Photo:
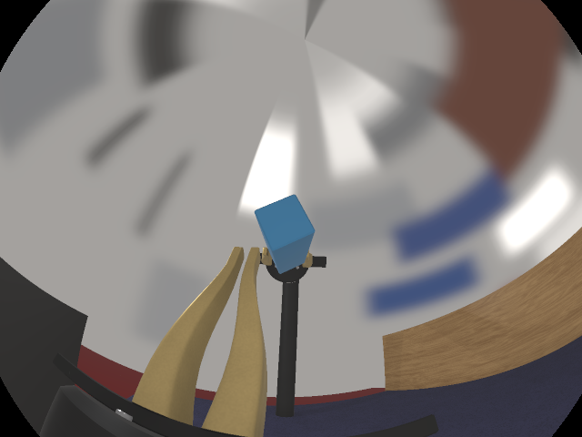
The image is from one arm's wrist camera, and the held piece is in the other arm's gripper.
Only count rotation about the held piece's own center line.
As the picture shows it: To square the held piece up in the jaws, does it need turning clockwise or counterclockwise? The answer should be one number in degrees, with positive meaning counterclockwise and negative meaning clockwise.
-28

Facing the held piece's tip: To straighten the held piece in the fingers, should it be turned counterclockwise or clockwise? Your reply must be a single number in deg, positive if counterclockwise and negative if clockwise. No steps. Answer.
-28

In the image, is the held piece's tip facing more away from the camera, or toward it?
Toward
